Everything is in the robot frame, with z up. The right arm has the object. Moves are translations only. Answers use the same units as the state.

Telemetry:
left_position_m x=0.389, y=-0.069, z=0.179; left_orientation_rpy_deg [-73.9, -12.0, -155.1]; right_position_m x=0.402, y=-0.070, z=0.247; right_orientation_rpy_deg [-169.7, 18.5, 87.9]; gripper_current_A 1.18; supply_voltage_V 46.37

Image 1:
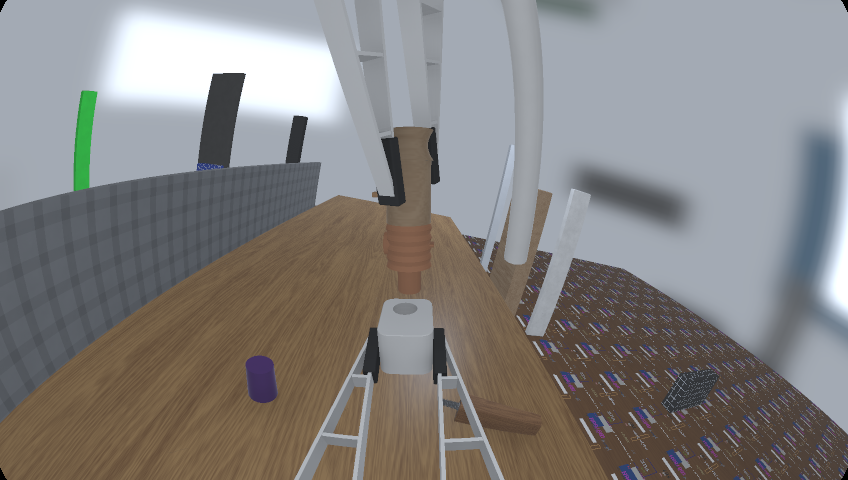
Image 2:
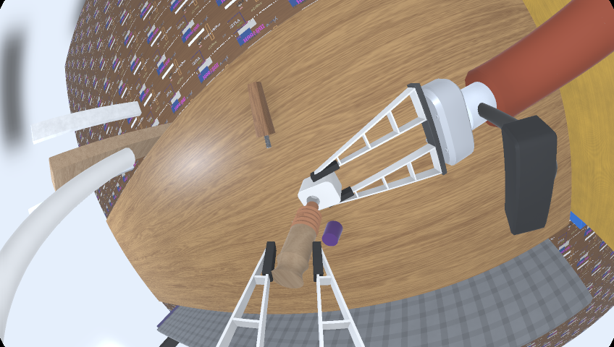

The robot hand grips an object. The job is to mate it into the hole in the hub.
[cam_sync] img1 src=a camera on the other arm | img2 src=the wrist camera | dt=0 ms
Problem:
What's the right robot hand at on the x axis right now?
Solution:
0.402 m
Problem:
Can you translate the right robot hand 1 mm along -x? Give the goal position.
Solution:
x=0.401, y=-0.070, z=0.247
